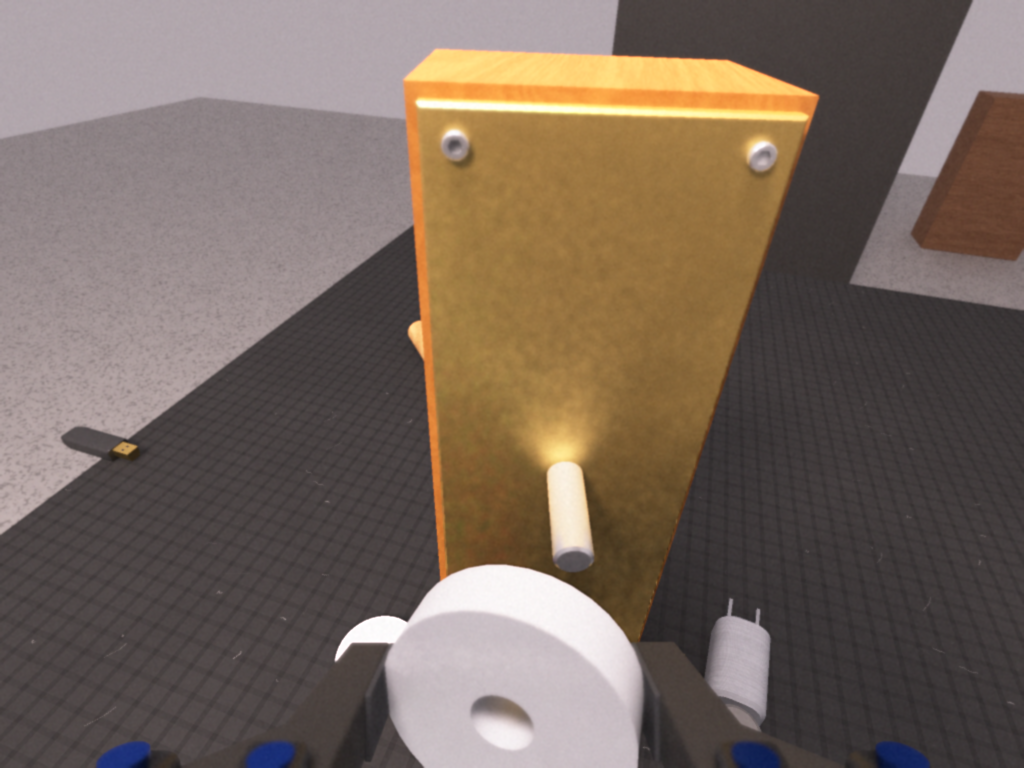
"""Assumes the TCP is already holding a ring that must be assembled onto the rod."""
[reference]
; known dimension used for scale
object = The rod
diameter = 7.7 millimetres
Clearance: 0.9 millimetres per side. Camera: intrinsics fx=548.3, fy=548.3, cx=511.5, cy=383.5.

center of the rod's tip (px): (573, 561)
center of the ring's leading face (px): (522, 667)
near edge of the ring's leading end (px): (525, 567)
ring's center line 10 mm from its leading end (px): (502, 721)
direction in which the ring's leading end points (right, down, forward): [0.30, -0.30, 0.90]
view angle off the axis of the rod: 55°
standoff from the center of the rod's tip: 19.7 mm
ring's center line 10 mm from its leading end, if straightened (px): (523, 737)
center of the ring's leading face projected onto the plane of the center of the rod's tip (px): (520, 561)
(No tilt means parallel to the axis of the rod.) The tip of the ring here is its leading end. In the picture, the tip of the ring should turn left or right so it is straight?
left
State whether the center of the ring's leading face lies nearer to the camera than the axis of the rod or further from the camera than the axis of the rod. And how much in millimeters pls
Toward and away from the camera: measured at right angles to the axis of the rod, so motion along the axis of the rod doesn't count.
nearer, 0.9 mm
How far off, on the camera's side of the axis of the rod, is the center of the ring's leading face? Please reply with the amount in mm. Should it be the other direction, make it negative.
0.9
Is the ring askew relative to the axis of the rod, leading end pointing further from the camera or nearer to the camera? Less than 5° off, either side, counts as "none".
further
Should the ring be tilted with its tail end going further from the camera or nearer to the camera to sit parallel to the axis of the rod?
further
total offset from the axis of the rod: 9.9 mm
